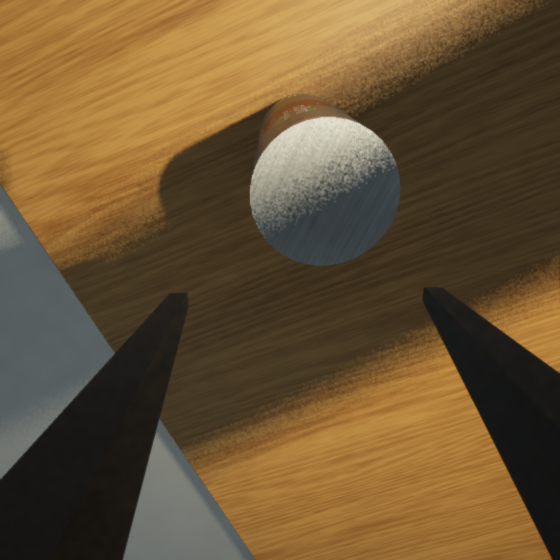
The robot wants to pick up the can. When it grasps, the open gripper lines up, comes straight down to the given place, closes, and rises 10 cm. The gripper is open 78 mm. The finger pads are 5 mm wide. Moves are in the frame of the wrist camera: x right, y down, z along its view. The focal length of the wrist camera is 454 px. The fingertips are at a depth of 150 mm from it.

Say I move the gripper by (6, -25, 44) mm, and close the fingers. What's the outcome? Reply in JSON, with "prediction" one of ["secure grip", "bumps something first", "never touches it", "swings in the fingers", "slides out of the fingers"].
{"prediction": "slides out of the fingers"}
